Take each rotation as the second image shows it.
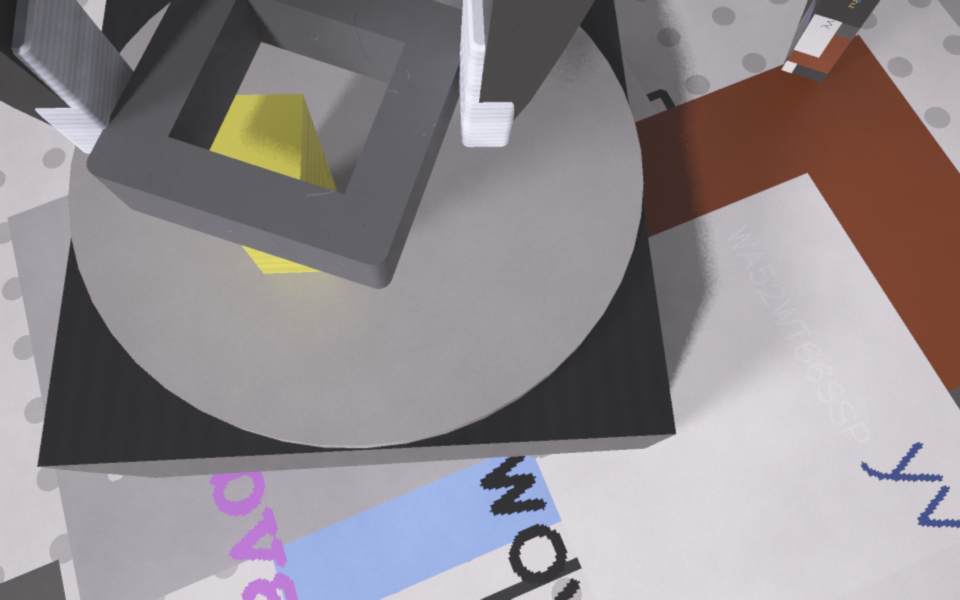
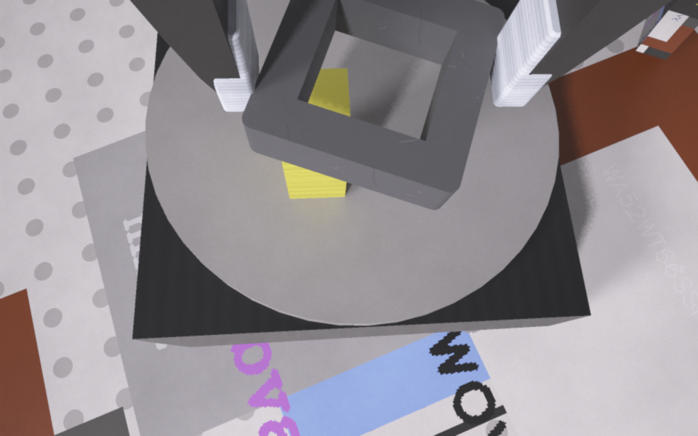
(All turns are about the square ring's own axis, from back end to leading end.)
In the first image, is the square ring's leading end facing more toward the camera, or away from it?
Away

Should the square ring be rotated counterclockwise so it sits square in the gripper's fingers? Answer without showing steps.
Yes

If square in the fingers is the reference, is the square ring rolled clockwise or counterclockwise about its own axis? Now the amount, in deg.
Clockwise, 20°
